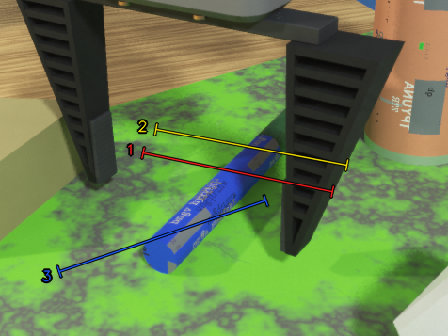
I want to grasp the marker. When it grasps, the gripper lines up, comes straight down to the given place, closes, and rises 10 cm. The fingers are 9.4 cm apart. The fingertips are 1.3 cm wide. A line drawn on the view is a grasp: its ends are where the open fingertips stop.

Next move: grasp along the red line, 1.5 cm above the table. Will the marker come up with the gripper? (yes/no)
no
